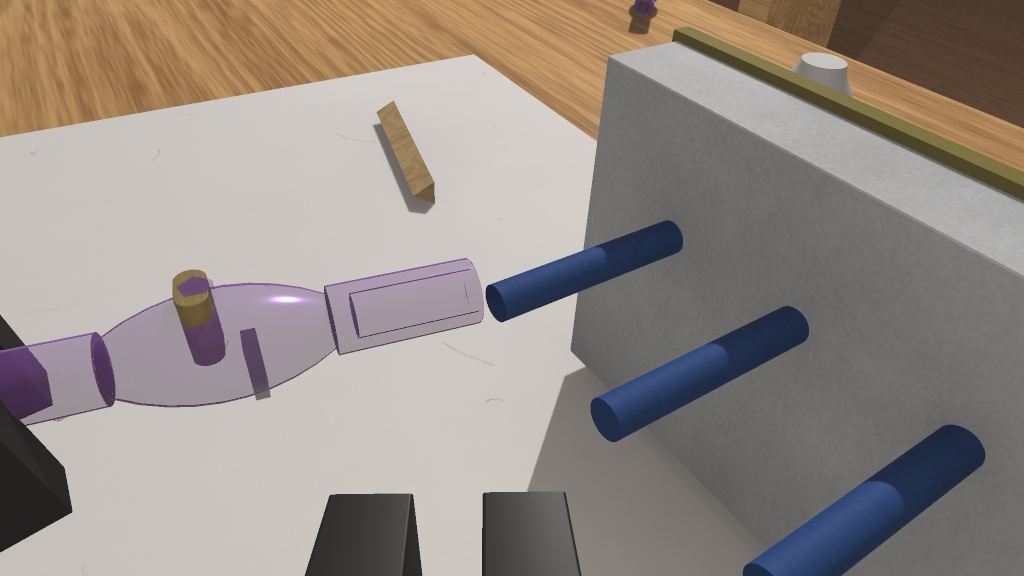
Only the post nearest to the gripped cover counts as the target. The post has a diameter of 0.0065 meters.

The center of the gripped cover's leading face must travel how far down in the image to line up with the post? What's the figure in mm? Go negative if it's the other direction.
3.3

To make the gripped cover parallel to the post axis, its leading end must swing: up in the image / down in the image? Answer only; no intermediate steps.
up

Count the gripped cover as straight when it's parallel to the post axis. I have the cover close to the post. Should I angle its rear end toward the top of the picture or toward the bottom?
Bottom

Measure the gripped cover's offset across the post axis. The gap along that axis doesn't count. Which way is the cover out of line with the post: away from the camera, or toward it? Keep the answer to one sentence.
It is out of line toward the camera.

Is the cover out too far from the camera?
No

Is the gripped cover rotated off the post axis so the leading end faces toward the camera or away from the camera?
toward
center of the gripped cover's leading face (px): x=473, y=290
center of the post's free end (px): x=495, y=303
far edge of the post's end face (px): x=488, y=306
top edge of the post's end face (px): x=488, y=284
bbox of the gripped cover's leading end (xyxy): [462, 257, 484, 323]
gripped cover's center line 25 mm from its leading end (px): x=315, y=324
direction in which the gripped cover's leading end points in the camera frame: [0.93, -0.20, 0.31]
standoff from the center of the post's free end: 3.1 mm
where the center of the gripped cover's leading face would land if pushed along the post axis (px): x=490, y=284
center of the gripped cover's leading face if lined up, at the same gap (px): x=479, y=309
